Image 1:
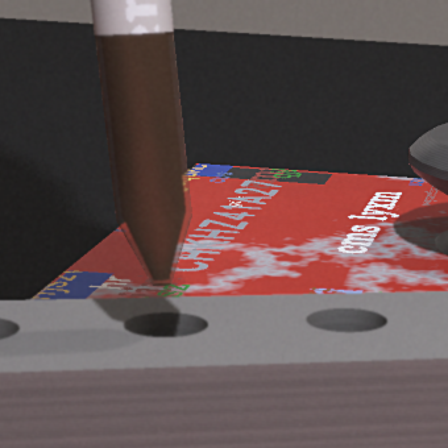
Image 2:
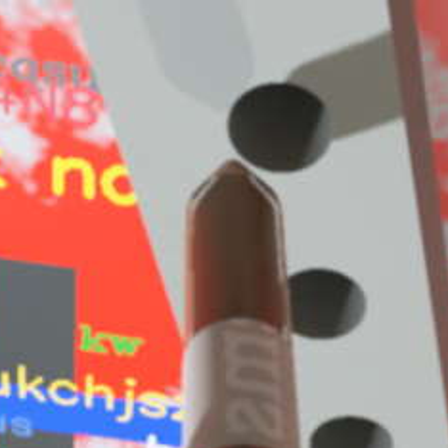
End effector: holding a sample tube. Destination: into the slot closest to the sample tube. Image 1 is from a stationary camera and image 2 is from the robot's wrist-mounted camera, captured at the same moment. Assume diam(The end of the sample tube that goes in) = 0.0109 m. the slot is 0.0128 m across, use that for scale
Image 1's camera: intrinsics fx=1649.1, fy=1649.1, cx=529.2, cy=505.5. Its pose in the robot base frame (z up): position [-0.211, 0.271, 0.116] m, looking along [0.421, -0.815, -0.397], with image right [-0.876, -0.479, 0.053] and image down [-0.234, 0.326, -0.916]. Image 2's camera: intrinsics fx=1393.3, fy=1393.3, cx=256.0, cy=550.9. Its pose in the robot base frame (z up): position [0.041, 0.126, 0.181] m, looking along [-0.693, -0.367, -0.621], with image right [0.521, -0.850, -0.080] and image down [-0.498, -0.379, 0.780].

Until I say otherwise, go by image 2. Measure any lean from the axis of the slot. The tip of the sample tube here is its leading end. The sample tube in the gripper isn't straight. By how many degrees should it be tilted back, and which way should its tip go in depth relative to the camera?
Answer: 6°, tip toward the camera

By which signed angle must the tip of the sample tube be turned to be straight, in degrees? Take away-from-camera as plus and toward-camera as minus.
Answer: -6°

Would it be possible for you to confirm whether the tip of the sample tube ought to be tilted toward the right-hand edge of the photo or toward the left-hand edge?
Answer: It ought to be tilted toward the right-hand edge.

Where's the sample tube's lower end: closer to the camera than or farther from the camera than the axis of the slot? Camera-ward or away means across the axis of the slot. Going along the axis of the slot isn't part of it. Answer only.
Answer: Farther

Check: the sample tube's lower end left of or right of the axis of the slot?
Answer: Left

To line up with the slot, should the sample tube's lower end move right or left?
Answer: Right
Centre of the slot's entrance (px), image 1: (166, 324)
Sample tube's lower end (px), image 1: (161, 284)
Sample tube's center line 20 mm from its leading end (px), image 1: (146, 148)
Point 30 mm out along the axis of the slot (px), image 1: (159, 128)
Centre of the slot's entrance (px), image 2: (279, 129)
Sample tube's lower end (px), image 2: (232, 169)
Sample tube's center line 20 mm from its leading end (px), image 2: (235, 269)
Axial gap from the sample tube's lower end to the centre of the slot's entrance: 7.8 mm
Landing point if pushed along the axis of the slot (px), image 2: (238, 129)
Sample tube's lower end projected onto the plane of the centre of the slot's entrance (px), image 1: (163, 334)

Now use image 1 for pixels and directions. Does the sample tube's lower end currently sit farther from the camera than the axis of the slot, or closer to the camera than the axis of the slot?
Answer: Closer

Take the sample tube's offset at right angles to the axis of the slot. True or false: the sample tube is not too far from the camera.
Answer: True
